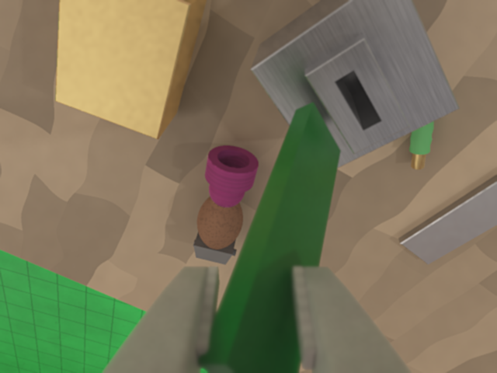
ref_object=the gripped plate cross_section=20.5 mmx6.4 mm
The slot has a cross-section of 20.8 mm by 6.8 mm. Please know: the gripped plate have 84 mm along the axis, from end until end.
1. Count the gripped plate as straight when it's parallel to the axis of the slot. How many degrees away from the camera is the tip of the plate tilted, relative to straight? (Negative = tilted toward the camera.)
-4.2°
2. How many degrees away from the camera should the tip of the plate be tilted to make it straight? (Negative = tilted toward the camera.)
4.2°
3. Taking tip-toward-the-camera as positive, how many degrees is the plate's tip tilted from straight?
4.2 degrees
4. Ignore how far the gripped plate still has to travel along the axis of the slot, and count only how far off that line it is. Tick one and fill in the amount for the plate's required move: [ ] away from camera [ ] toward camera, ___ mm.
Toward camera, 4 mm
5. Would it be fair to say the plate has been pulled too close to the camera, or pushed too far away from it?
pushed
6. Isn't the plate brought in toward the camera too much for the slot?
No
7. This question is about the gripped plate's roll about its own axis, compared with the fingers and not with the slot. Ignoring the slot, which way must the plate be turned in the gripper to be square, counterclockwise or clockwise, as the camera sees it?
It must be turned clockwise in the gripper.
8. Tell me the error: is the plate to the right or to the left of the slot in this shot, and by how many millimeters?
To the left, 14 millimeters
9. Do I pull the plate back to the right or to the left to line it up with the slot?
right
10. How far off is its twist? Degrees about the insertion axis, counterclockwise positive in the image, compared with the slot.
-3.1
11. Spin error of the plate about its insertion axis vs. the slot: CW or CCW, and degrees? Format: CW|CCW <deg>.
CW 3.1
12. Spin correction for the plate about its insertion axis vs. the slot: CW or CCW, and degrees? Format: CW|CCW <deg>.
CCW 3.1
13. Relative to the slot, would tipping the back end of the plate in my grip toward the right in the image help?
Yes
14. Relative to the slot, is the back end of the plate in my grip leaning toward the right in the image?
No
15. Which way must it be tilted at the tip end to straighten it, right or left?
left
